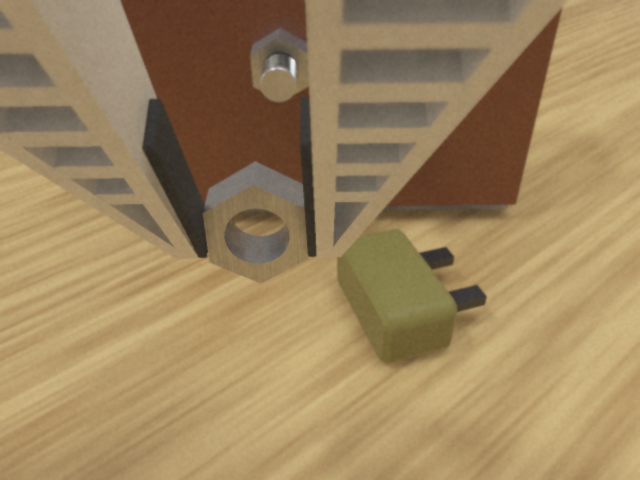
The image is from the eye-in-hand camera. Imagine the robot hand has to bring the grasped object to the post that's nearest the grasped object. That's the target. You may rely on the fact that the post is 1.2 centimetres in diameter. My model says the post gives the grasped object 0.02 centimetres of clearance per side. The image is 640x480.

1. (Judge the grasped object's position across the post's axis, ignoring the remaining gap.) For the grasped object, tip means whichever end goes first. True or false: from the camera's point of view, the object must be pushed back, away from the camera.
True
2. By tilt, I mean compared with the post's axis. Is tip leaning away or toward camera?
away
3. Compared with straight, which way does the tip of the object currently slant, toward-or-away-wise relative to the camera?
Away from the camera
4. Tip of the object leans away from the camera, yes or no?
Yes
